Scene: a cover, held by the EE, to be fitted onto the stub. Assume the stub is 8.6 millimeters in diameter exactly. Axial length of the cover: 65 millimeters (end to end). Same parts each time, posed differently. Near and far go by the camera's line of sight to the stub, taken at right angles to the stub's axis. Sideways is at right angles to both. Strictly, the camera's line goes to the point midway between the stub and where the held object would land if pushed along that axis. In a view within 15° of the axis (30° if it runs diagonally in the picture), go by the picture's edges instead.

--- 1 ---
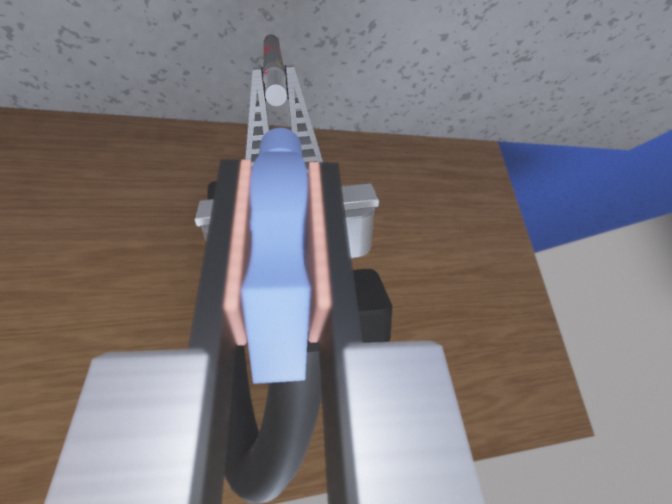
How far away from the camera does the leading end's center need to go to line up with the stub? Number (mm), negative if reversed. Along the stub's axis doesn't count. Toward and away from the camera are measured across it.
-3.7
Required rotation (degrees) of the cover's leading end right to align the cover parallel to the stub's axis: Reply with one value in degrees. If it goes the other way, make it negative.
-3
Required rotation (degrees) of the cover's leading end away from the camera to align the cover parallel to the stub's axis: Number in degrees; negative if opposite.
2
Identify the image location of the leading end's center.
[280, 146]
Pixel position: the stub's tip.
[276, 95]
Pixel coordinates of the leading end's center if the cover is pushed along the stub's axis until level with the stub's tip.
[277, 104]

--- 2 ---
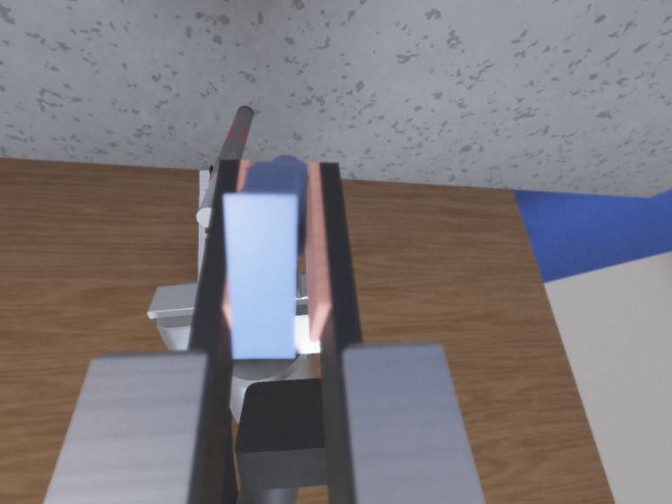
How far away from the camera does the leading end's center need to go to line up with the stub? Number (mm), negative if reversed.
25.8
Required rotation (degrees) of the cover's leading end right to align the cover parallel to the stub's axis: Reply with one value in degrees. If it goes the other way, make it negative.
-6
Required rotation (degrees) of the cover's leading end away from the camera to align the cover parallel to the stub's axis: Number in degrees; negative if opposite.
-13
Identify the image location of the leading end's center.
[286, 174]
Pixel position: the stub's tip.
[209, 218]
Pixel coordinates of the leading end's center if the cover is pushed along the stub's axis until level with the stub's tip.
[286, 167]

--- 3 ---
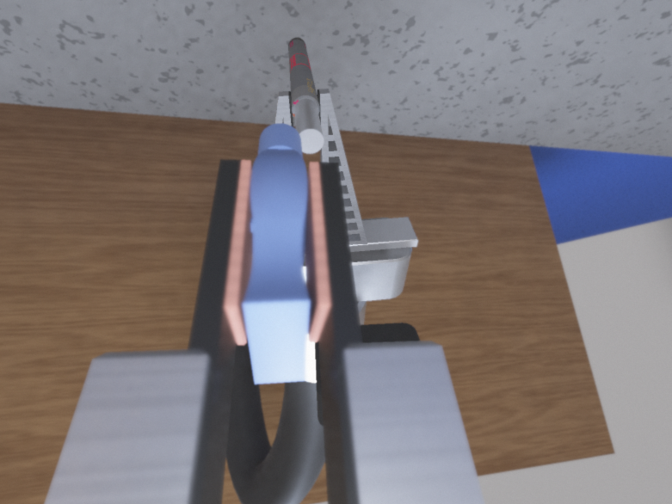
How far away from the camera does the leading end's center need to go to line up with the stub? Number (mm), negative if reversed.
1.2
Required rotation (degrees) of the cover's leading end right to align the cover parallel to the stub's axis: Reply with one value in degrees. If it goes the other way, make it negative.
0
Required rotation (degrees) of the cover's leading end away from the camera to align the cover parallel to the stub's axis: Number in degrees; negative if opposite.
2
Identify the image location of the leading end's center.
[280, 141]
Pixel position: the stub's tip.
[310, 141]
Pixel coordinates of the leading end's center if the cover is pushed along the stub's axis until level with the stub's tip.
[280, 139]

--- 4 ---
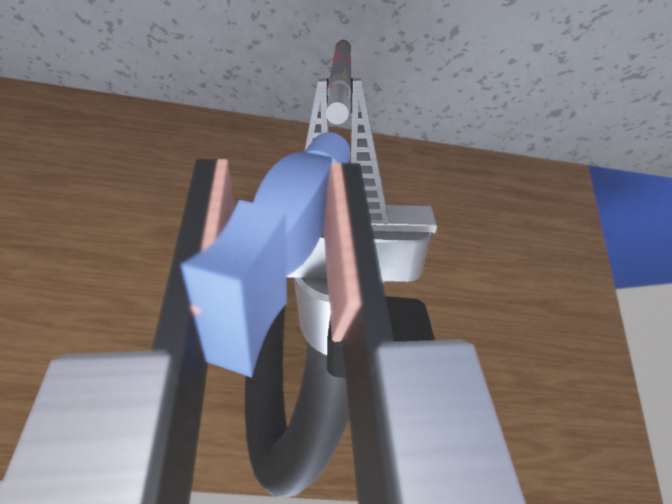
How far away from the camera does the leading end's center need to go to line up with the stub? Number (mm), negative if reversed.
-0.9
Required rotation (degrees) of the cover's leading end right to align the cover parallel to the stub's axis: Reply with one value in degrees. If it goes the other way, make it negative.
-12
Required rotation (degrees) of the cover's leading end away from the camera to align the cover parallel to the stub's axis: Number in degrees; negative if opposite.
0
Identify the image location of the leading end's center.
[330, 151]
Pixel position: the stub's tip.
[337, 113]
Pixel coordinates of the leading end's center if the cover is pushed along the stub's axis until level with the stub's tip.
[334, 115]

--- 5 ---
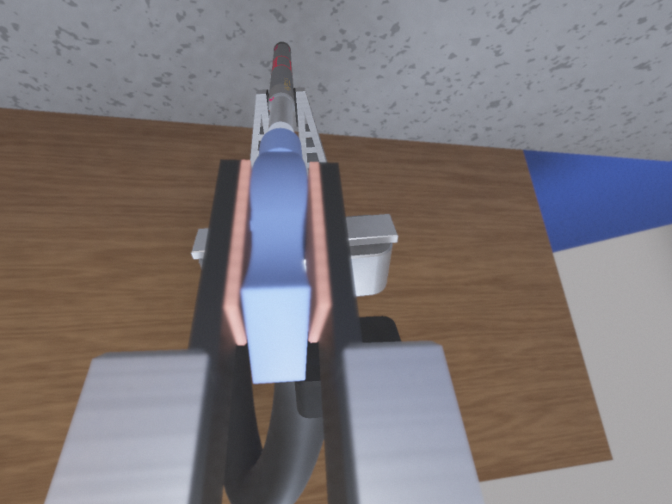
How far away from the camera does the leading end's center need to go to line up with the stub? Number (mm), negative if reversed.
0.0
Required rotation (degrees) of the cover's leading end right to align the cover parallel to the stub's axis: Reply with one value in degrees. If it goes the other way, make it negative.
0
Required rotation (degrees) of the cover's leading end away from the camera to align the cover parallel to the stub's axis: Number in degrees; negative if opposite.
0
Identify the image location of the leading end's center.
[280, 146]
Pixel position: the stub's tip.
[281, 134]
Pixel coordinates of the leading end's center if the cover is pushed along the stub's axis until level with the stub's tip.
[281, 134]

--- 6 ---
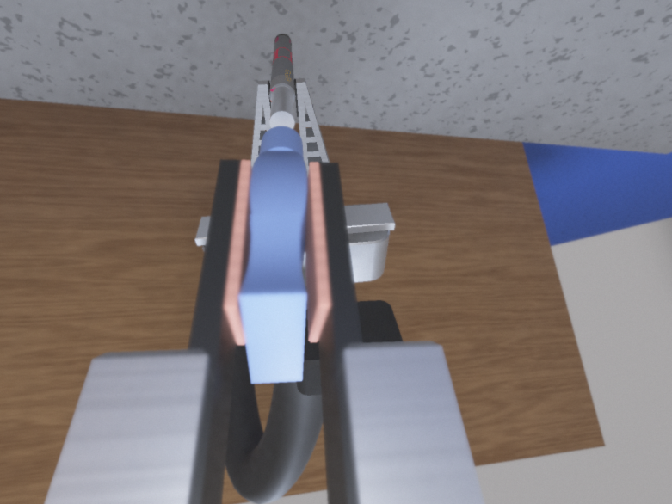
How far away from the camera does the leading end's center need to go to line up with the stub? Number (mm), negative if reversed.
0.0
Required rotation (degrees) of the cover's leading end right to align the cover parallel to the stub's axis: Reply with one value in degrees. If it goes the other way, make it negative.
-1
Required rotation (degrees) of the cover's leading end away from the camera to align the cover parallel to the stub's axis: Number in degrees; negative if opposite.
0
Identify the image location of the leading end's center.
[282, 144]
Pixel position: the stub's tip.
[282, 123]
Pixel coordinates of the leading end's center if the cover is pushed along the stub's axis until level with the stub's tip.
[282, 123]

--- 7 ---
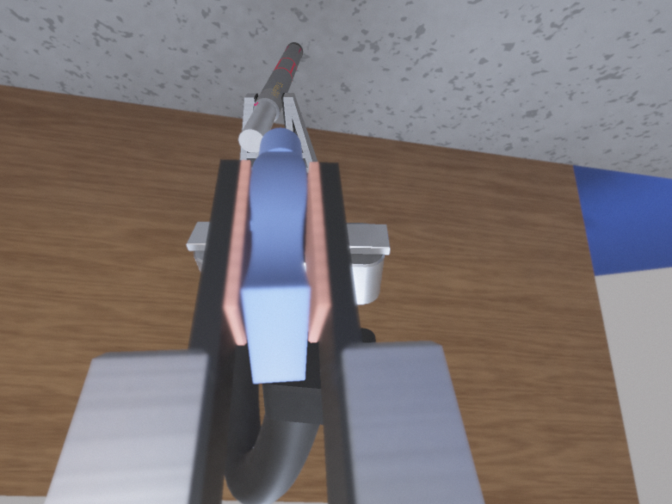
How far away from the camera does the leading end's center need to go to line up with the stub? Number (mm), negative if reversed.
6.8
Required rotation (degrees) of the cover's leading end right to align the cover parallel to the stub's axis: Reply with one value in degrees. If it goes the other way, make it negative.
7
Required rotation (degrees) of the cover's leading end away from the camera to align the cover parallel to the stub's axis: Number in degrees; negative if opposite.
-4
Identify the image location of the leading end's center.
[280, 146]
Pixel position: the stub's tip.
[251, 141]
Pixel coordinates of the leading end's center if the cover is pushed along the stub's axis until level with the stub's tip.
[284, 135]
